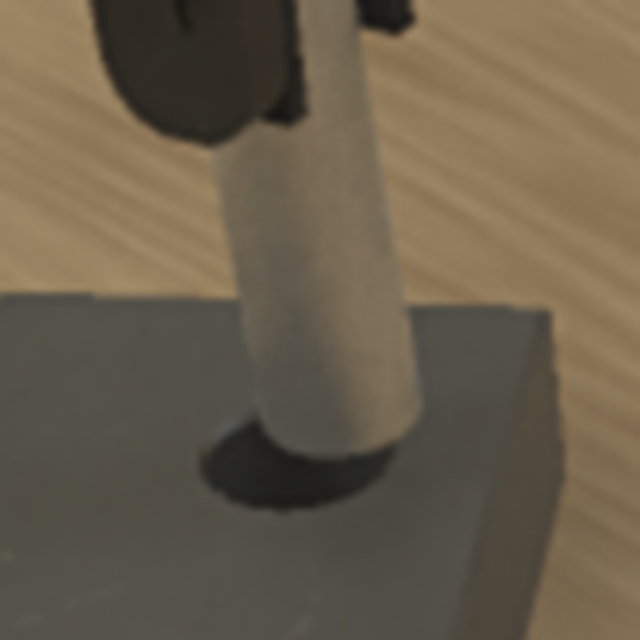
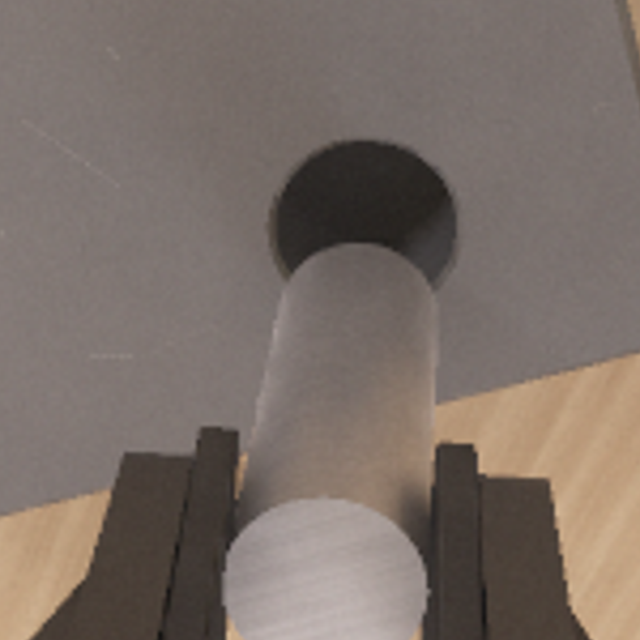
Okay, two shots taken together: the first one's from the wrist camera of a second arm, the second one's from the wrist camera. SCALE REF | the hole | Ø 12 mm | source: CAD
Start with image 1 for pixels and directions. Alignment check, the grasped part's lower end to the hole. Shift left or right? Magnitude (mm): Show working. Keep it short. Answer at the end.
Tip at (342,411), hole at (296,454)
Gap along the axis ≈ 4.8 mm
Pushed straight in, it lands at (350,469)
Its miss has a component of 51.3 px right
Scale that way ≈ 15.32 px/mm
Offset = 51.3 / 15.32 = 3.3 mm
Final answer: Left, 3.3 mm
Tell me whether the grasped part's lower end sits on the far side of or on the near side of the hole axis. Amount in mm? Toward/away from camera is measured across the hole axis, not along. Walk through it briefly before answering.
Image 1: tip at (342,411), hole at (296,454)
Image 2: tip at (357,318), hole at (365,230)
Let g be the gap along the axis, d the offset away from image 1's camera, and s the offset to the right in image 1
s ≈ 3.3 mm
In image 1 it looks 2.5 mm out along the axis: 0.82 g + 0.57 d = 2.5
In image 2 it looks 0.0 mm across the axis (right is positive): 0.81 d + 0.59 s = 0.0
Solving: g = 4.7 mm, d = -2.4 mm
Final answer: Near side, 2.4 mm
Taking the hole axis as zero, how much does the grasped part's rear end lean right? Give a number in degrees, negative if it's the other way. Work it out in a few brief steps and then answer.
Tip at (342,411)
20 mm back along its center line: (295,152)
If it were straight, that would be at (307,151)
The difference has a component of 12.1 px left
At about 16.28 px/mm, that's 12.1 / 16.28 = 0.7 mm
Its rear end leans asin(0.7 / 20) = 2° that way, so its tip points right
Final answer: -2
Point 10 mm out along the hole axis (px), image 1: (278,331)
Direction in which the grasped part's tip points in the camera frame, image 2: [0.13, -0.48, 0.87]
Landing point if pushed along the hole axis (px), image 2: (360,288)
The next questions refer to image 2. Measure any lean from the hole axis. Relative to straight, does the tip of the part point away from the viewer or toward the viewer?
away
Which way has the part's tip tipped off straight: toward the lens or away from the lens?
Away from the lens, by 2°.
